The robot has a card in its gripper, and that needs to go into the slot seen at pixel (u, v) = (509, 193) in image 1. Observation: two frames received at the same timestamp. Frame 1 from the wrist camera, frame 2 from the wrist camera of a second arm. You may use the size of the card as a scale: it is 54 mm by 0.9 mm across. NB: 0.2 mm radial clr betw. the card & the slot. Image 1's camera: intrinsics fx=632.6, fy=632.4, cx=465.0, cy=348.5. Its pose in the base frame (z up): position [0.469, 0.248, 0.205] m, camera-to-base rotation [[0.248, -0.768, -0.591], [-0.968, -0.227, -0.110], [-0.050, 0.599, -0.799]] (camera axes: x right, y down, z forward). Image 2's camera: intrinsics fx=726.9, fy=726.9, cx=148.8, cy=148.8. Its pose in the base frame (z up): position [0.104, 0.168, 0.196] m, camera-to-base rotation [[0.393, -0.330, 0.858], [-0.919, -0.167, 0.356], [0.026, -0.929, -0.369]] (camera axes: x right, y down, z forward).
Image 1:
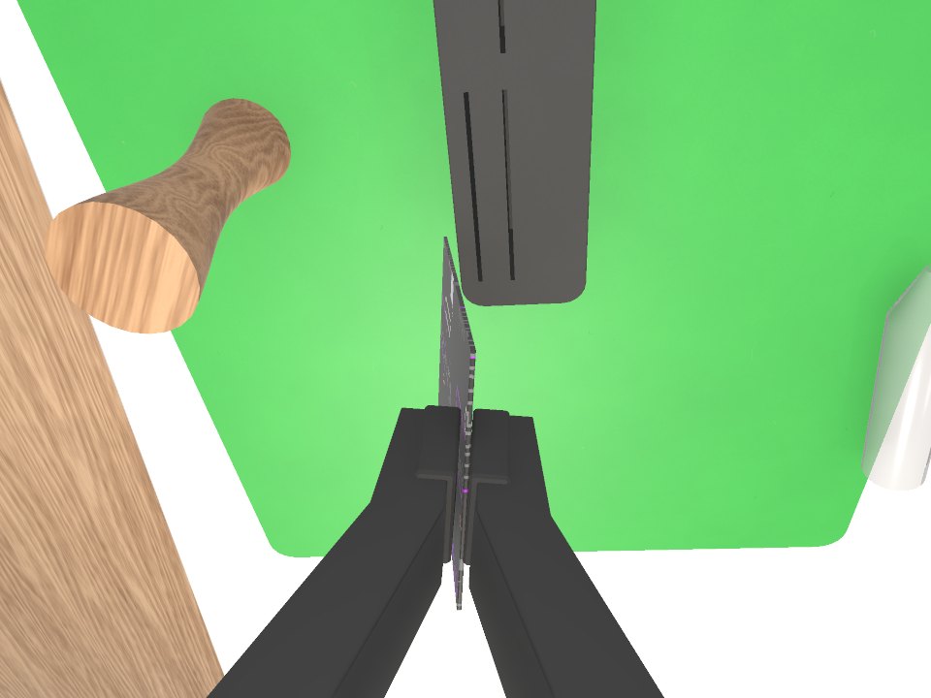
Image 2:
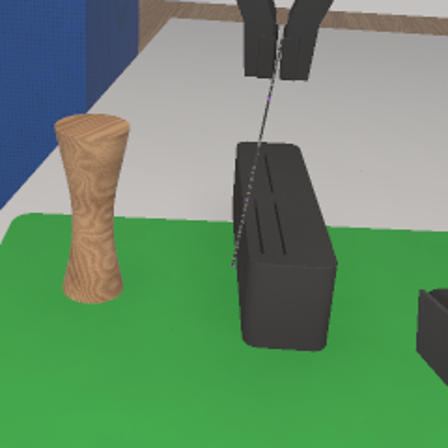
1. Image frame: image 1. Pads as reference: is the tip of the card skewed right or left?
left
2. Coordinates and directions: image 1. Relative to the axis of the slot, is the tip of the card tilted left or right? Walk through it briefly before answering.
Tip at (442, 325)
50 mm back along its center line: (452, 400)
If it were straight, that would be at (425, 444)
The difference has a component of 24.3 px right
At about 4.28 px/mm, that's 24.3 / 4.28 = 5.7 mm
Its rear end leans asin(5.7 / 50) = 7° that way, so its tip points left
Final answer: left
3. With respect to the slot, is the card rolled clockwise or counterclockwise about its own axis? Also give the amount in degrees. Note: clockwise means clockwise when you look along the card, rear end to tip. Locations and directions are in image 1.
clockwise, 8 degrees
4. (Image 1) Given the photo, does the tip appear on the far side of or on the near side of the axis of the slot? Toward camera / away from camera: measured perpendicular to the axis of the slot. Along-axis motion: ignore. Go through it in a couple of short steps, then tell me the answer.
Image 1: tip at (442, 325), slot at (509, 193)
Image 2: tip at (236, 249), slot at (279, 225)
Let g be the gap along the axis, d the offset away from image 1's camera, and s the offset to the right in image 1
s ≈ -16.0 mm
In image 1 it looks 37.9 mm out along the axis: 0.39 g + 0.91 d + 0.11 s = 37.9
In image 2 it looks -11.9 mm out along the axis: 0.89 g - 0.45 d = -11.9
Solving: g = 7.1 mm, d = 40.5 mm
Final answer: far side
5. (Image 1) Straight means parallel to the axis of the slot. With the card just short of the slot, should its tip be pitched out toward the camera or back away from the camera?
Out toward the camera
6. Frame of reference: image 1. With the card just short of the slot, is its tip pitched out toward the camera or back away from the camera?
Back away from the camera
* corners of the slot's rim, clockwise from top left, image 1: (502, 94), (507, 93), (514, 277), (510, 277)
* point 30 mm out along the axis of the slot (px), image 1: (509, 245)
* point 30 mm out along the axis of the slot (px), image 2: (285, 165)
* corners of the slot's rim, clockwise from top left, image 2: (272, 200), (275, 200), (286, 253), (283, 253)
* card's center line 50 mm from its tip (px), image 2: (262, 130)
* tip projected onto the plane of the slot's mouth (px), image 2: (235, 264)
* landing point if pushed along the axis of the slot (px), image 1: (444, 312)
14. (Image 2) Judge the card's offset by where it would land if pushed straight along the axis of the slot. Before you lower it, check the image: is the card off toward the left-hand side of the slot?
Yes
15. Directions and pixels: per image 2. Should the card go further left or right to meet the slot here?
right
